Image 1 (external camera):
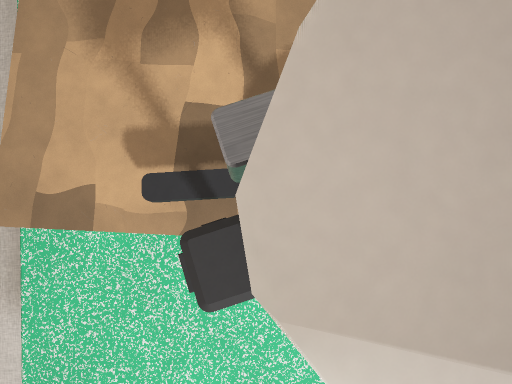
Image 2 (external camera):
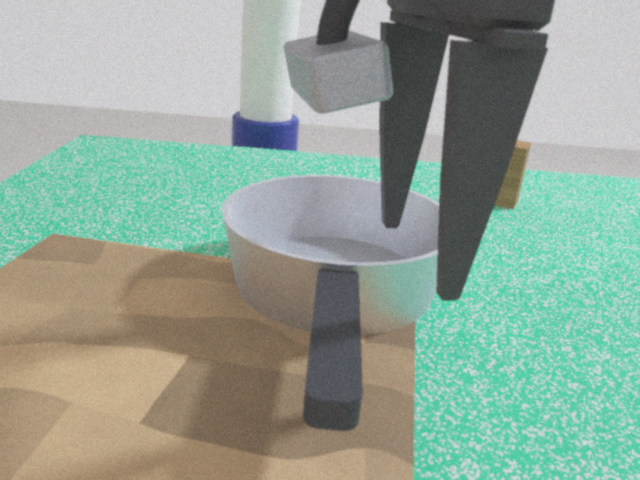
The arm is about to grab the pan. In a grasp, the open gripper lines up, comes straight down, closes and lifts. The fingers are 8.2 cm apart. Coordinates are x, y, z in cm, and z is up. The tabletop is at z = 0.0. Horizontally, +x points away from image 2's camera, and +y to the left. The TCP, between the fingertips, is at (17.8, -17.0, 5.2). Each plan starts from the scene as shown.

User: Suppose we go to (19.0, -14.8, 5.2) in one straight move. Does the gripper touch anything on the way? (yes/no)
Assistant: no

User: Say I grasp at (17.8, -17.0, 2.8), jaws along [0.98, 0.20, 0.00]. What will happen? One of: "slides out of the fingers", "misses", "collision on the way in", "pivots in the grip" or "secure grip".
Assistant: pivots in the grip

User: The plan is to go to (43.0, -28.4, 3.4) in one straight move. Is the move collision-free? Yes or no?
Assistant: No

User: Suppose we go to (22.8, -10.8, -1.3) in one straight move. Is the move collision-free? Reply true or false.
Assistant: false
